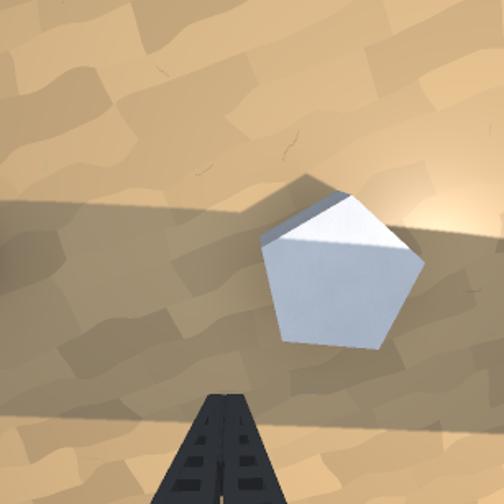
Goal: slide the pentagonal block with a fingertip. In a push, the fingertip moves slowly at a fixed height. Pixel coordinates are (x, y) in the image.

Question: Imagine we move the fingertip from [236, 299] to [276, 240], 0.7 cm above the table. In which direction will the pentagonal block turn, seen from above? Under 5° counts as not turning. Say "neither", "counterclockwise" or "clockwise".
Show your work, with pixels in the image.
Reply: In the image, it goes mostly up.
The center of mass is at [333, 272]. Projected to the push's height, it's at [330, 267].
The push's line passes left of the center of mass.
Pushing up, left of the center of mass, turns it clockwise.
Answer: clockwise
